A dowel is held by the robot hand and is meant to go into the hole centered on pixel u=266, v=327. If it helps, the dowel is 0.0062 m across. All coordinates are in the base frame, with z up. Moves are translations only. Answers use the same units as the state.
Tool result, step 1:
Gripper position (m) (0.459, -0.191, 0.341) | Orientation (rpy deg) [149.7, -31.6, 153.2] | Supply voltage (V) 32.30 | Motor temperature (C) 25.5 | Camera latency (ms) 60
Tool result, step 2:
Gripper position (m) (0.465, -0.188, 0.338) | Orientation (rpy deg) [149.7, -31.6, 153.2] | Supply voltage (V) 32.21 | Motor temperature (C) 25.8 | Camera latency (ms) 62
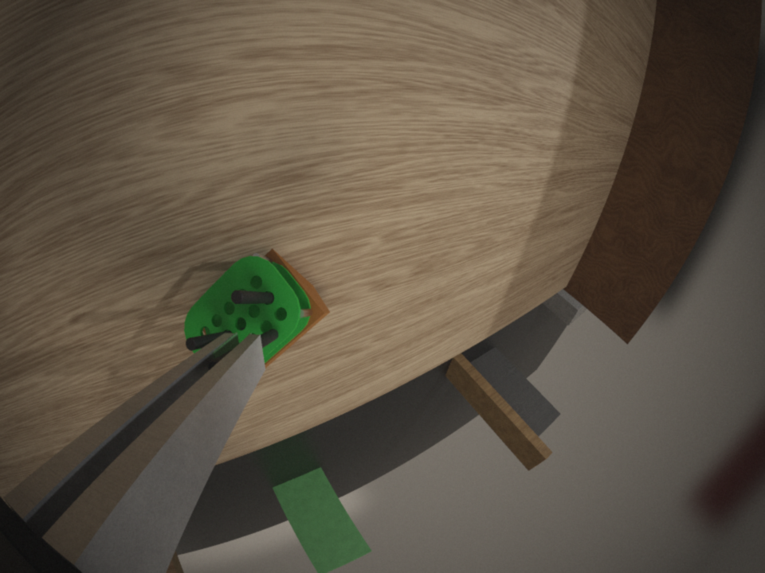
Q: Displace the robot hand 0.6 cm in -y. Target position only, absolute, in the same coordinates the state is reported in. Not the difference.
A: (0.465, -0.194, 0.338)
